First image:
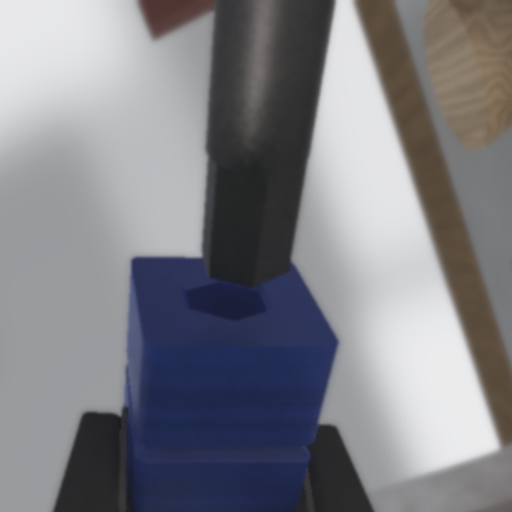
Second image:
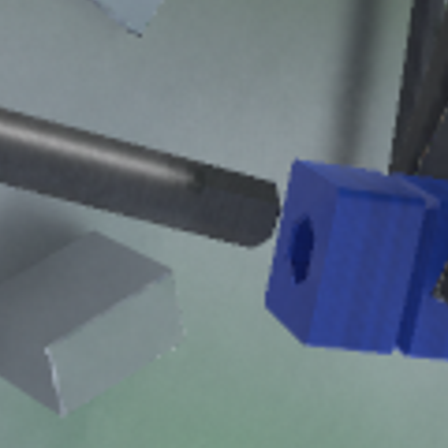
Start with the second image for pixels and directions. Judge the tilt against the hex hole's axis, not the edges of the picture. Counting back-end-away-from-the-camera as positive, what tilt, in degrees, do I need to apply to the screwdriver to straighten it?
5 degrees
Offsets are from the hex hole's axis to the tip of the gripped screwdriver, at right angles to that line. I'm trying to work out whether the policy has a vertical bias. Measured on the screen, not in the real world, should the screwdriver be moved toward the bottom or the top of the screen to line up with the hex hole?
Bottom
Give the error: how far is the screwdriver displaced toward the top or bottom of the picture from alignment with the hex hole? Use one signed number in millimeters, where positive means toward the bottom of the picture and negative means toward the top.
-3 mm
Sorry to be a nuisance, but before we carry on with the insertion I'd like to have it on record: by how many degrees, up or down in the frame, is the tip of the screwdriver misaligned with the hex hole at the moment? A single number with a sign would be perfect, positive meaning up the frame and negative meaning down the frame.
-7°
